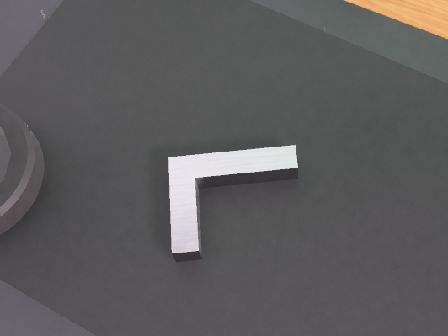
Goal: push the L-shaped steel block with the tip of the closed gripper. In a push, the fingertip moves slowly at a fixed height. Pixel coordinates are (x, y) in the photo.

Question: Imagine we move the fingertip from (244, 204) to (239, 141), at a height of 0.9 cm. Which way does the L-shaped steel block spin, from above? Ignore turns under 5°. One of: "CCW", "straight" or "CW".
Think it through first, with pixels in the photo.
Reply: In the photo, it goes mostly up.
The center of mass is at (216, 186).
The push's line passes right of the center of mass.
Pushing up, right of the center of mass, turns it counterclockwise.
Answer: CCW
